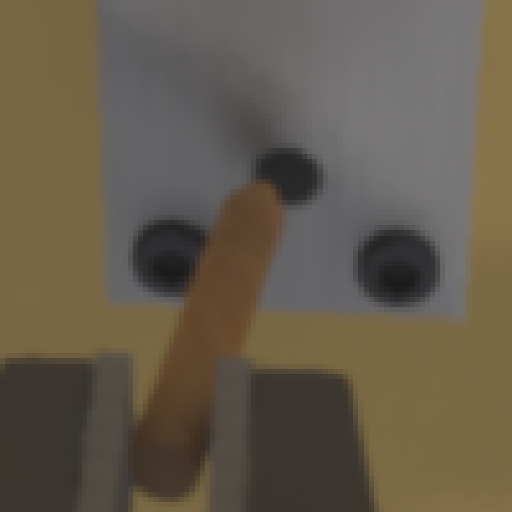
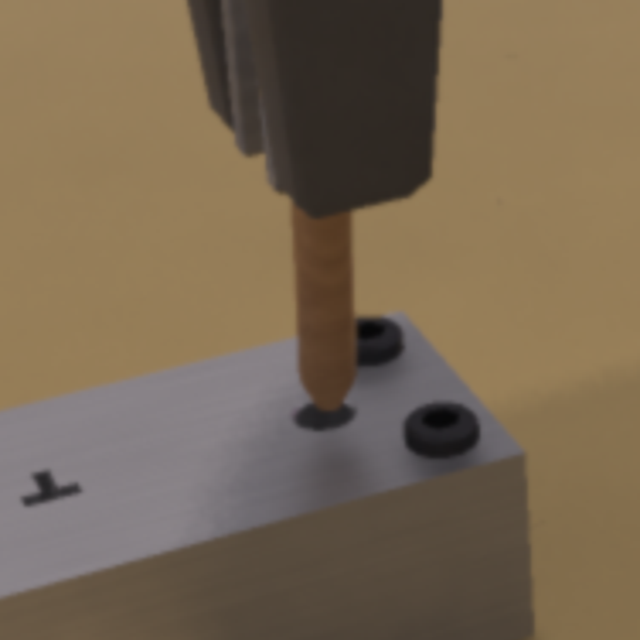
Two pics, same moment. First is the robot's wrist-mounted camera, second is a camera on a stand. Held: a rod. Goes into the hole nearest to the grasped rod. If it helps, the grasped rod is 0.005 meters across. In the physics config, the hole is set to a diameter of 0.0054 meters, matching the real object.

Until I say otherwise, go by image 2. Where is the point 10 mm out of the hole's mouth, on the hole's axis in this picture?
[315, 313]
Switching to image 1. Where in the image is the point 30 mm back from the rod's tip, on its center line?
[167, 454]
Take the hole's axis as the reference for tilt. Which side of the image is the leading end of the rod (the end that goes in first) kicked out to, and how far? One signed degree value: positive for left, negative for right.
-10°
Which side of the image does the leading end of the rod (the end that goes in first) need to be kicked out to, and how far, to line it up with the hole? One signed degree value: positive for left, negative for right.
10°
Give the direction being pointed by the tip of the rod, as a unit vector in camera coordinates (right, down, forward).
[0.29, -0.43, 0.86]
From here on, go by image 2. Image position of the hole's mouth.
[324, 413]
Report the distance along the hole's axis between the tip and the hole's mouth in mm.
2.2 mm
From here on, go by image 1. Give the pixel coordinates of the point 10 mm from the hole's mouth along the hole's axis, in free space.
[284, 259]
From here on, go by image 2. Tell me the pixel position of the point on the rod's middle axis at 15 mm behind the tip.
[323, 265]
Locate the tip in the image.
[328, 402]
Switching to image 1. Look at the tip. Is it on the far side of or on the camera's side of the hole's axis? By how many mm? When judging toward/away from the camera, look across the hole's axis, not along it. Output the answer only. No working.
0.0 mm
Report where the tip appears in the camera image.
[261, 193]
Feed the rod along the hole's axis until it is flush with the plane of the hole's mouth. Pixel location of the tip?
[261, 176]
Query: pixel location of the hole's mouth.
[286, 178]
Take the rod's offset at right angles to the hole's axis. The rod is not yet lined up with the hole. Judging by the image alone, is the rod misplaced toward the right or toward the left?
Toward the left
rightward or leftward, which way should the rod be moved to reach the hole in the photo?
rightward
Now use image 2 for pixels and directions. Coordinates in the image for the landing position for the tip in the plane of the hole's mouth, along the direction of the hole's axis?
[330, 423]
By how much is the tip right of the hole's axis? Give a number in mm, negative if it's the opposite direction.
0.5
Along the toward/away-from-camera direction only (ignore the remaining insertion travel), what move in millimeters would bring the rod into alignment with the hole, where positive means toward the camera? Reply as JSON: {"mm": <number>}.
{"mm": -1.9}
